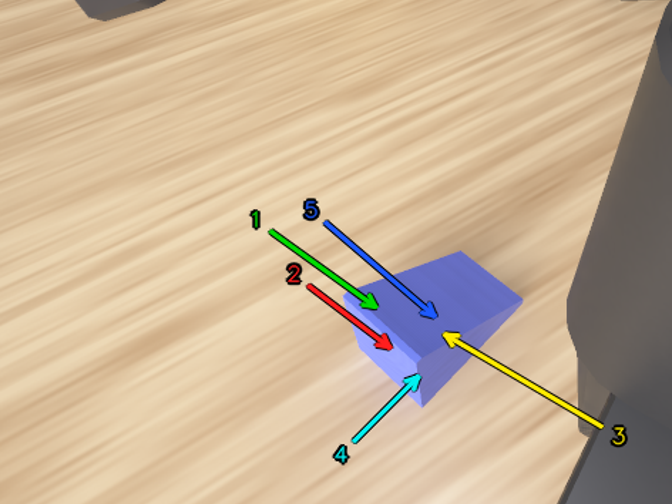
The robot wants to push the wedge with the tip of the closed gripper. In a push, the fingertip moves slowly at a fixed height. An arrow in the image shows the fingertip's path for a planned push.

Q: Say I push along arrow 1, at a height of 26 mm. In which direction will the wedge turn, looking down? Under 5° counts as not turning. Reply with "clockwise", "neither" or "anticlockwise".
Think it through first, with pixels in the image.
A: The push goes from [271, 231] to [375, 306].
In the image, it goes mostly right.
The center of mass is at [427, 322]. Projected to the push's height, it's at [425, 300].
The push's line passes below the center of mass.
Pushing right, below the center of mass, turns it counterclockwise.
Answer: anticlockwise
